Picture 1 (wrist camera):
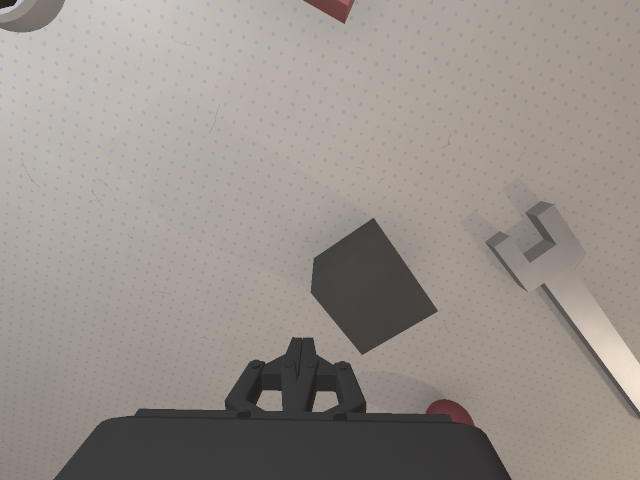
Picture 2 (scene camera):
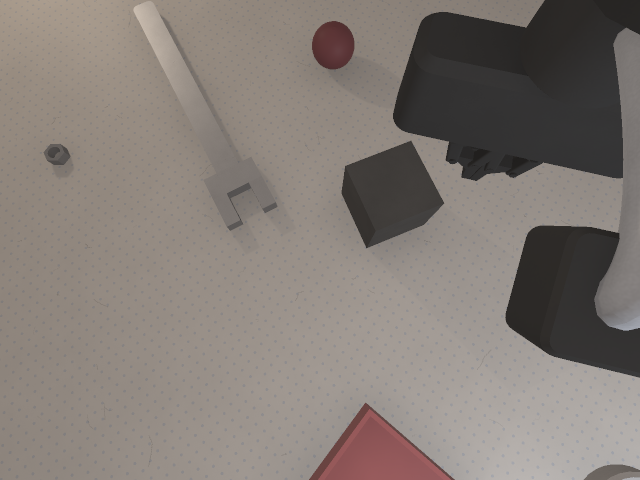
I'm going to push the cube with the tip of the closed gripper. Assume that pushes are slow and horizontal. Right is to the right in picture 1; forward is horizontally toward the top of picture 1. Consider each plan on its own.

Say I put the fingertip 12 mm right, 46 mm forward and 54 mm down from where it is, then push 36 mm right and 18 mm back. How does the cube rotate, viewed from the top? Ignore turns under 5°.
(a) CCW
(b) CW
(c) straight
b

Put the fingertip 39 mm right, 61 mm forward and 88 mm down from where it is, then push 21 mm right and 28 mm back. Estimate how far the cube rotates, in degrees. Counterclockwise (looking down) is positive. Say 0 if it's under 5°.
-22

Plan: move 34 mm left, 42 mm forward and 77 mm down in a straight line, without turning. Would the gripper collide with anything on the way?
No.

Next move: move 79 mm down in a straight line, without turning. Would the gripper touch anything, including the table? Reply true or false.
true
